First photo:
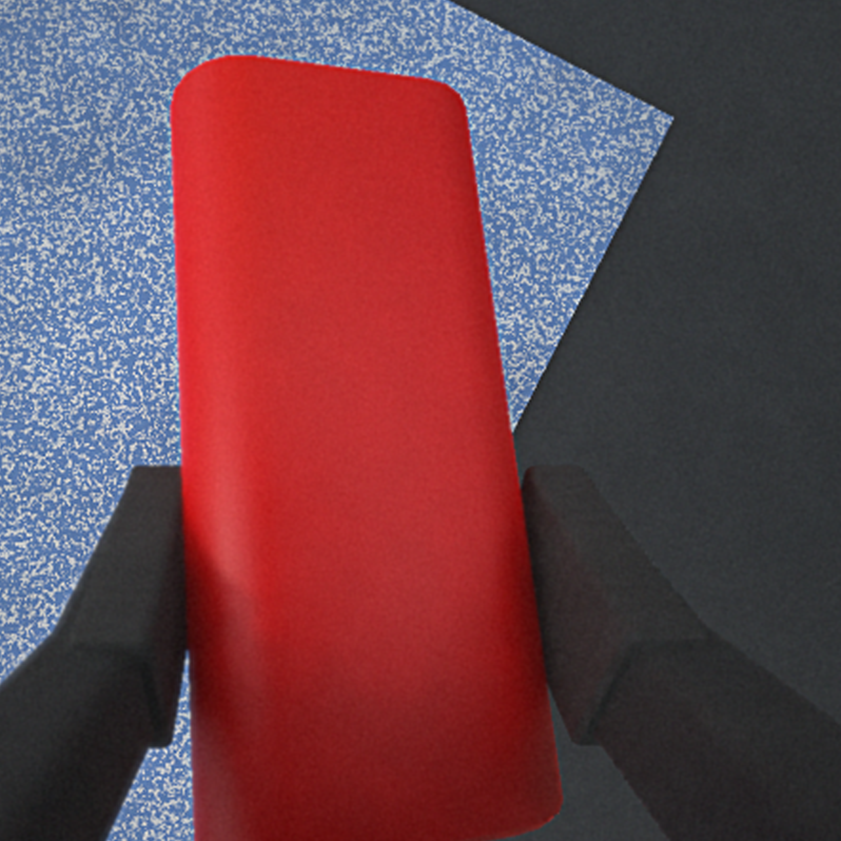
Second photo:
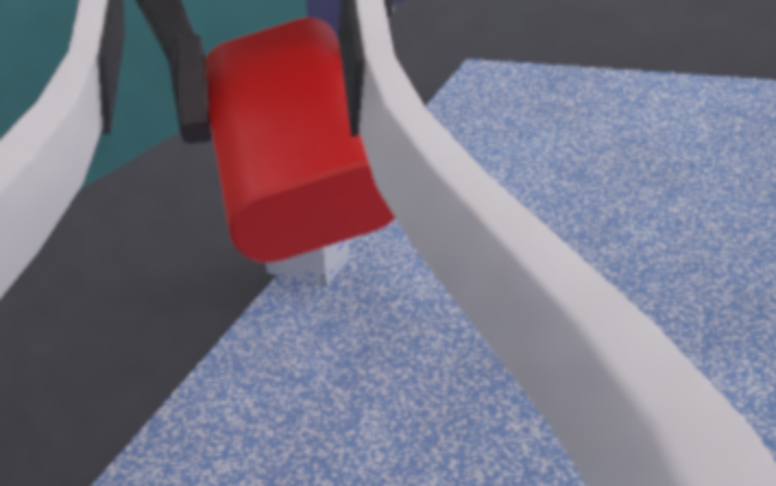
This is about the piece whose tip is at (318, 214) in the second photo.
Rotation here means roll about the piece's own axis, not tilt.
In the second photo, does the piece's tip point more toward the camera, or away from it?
toward
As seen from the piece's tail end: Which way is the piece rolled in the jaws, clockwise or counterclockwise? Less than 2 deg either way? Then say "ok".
clockwise
